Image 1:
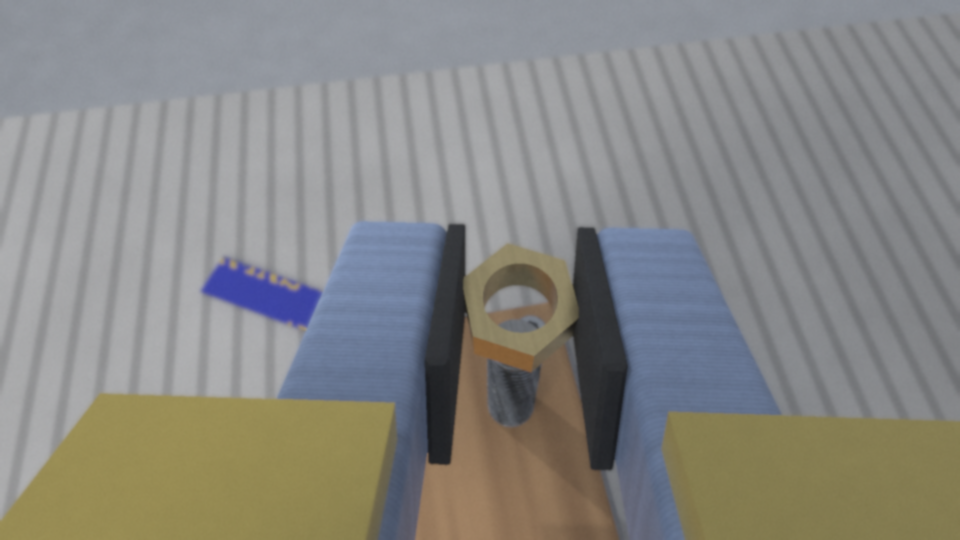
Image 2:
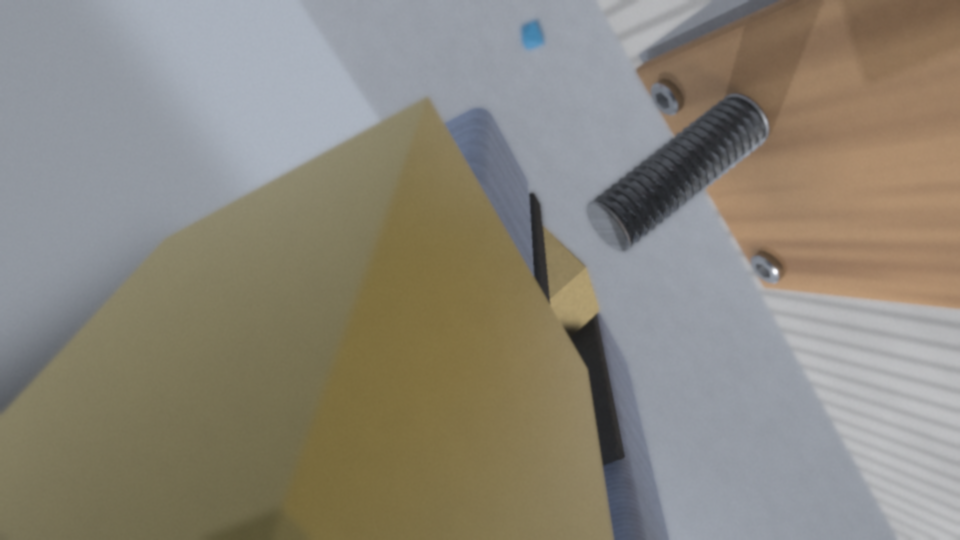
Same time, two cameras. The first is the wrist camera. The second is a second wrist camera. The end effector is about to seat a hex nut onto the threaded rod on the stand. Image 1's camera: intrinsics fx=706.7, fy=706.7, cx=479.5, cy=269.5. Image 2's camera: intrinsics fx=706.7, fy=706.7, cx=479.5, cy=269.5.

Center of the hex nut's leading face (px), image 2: (557, 266)
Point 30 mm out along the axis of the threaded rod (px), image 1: (526, 220)
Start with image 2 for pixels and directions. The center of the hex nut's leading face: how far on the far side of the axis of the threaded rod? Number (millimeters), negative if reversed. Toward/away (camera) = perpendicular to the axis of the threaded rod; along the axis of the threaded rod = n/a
0.0
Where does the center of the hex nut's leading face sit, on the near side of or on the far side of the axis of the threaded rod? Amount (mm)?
0.0 mm
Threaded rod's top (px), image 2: (606, 228)
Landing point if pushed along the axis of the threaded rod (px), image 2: (606, 228)
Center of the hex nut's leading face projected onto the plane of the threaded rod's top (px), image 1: (516, 343)
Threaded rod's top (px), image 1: (516, 343)
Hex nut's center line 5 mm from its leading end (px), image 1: (519, 303)
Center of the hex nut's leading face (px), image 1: (518, 317)
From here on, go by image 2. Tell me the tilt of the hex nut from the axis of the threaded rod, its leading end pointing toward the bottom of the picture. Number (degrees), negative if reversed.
-3
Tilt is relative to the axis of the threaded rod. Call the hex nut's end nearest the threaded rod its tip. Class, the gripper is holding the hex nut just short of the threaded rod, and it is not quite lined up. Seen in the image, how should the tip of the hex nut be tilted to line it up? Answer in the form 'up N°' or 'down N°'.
down 3°
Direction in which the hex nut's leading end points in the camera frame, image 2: [0.74, -0.61, 0.29]
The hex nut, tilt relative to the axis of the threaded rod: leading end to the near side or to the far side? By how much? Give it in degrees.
Far side, 5°
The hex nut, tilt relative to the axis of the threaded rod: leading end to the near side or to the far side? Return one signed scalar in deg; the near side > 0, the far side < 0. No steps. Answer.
-5
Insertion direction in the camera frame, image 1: [0.01, 0.50, 0.86]
